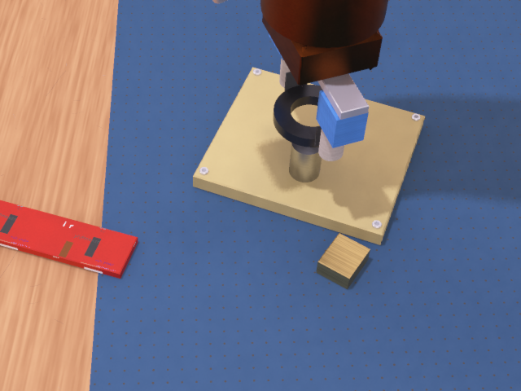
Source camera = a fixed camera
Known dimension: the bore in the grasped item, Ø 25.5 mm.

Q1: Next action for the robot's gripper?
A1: It's lined up and straight, so slide it straight on.
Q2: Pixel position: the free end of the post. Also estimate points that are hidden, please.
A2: (307, 142)
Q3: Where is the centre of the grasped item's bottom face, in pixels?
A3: (310, 119)
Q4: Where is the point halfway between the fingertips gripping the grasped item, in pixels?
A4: (310, 116)
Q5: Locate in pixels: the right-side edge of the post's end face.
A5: (323, 144)
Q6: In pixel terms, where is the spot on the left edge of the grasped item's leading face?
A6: (273, 115)
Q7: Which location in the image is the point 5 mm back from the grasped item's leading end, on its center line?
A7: (311, 113)
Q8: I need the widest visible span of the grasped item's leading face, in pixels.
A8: 75 px
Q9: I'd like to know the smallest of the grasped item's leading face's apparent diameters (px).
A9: 54 px
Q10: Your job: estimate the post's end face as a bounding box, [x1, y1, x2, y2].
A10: [291, 130, 323, 154]
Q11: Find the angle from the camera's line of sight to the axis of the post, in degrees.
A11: 42.6°
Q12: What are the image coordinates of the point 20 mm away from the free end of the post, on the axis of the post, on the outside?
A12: (310, 120)
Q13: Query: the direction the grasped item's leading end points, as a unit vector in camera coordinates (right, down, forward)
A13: [-0.04, 0.63, 0.78]
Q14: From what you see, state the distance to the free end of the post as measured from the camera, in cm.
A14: 59.0 cm
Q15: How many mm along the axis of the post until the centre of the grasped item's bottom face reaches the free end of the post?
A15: 19.6 mm
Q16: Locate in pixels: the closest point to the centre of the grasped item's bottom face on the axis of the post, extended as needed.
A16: (310, 121)
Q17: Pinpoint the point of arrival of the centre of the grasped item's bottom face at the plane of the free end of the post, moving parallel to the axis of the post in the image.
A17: (307, 141)
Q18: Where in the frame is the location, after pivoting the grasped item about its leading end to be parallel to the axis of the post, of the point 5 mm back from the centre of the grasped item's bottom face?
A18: (311, 113)
